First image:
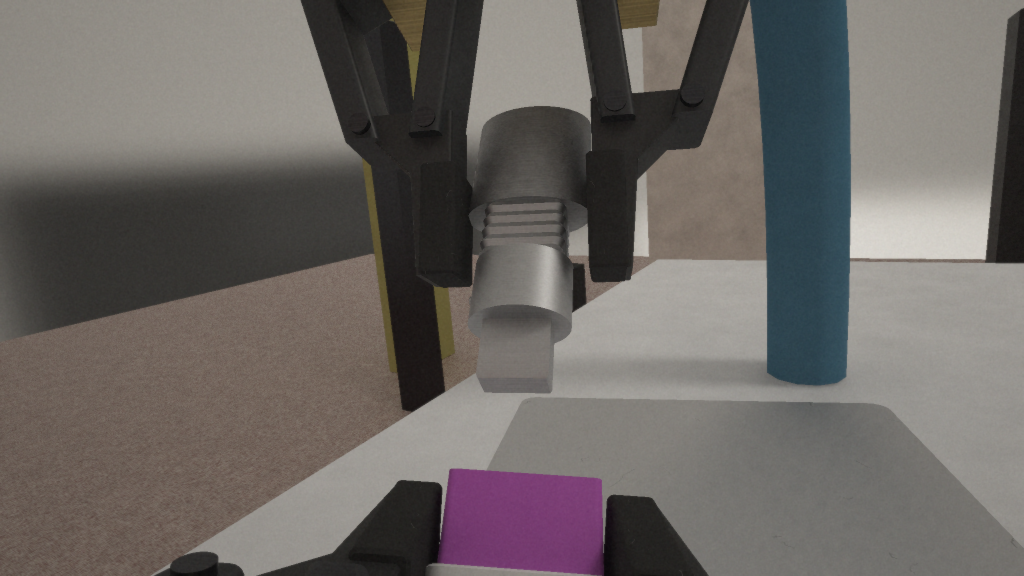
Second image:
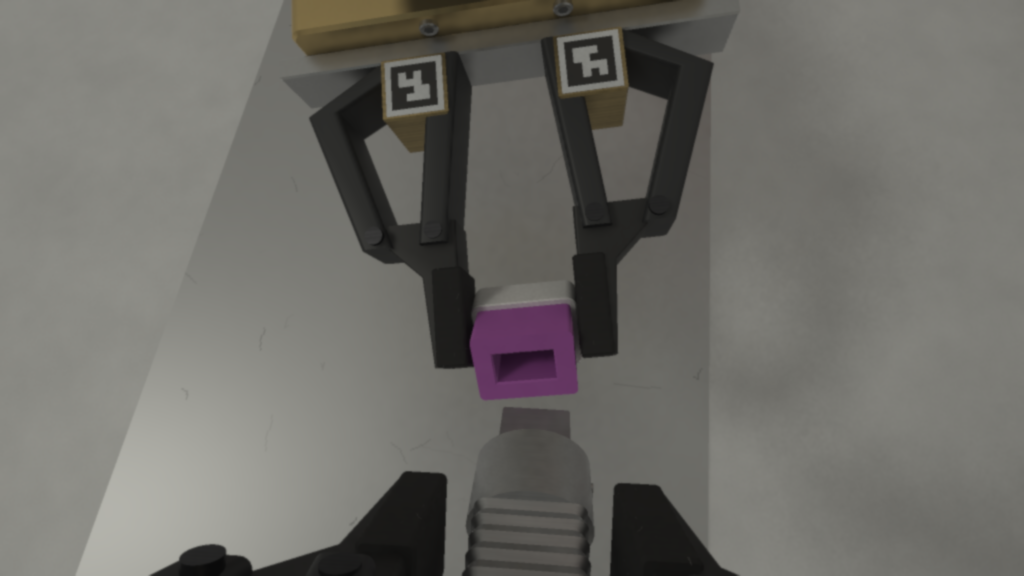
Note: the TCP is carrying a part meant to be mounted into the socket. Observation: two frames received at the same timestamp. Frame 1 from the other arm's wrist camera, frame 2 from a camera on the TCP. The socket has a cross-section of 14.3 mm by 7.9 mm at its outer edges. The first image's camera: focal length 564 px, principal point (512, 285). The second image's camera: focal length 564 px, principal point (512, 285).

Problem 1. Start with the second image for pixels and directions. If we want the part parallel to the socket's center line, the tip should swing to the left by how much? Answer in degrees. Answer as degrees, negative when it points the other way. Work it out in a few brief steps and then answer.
Tip at (535, 421)
30 mm back along its center line: (528, 545)
If it were straight, that would be at (531, 547)
The difference has a component of 2.6 px to the left
At about 6.4 px/mm, that's 2.6 / 6.4 = 0.4 mm
Its rear end leans asin(0.4 / 30) = 1° that way, so its tip points to the right
=> 1

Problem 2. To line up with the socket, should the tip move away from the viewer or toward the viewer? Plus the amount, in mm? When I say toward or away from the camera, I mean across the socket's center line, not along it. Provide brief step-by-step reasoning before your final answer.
The second image: tip at (535, 421), socket at (524, 367)
The first image: tip at (514, 385), socket at (524, 488)
Let g be the gap along the axis, d the offset away from the second image's camera, and s the offset to the right in the second image
s ≈ 3.0 mm
In the second image it looks 10.8 mm out along the axis: 0.57 g + 0.82 d - 0.02 s = 10.8
In the first image it looks 17.8 mm out along the axis: 0.97 g - 0.25 d - 0.04 s = 17.8
Solving: g = 18.6 mm, d = 0.3 mm
=> Toward, 0.3 mm

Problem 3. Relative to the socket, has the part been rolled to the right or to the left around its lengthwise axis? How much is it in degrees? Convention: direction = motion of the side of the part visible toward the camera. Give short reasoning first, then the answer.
Across its tip, its midline runs from (504, 419) to (567, 423)
Matched to the socket, that would run from (504, 423) to (566, 419)
So it's rolled about 9° to the right
=> Right, 9°
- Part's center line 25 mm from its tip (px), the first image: (523, 275)
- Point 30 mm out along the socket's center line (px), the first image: (533, 331)
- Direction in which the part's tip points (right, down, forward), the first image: [-0.08, 0.83, -0.55]
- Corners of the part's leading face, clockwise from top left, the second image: (504, 406), (568, 410), (566, 436), (504, 432)
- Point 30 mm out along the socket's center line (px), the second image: (518, 459)
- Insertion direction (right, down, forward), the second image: [0.06, -0.44, 0.90]
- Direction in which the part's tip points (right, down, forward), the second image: [0.07, -0.43, 0.90]
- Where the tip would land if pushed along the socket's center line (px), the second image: (537, 369)
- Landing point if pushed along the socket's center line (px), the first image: (507, 488)

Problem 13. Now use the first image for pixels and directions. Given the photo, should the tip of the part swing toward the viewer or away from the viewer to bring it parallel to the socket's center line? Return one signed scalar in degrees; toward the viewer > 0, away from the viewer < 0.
1
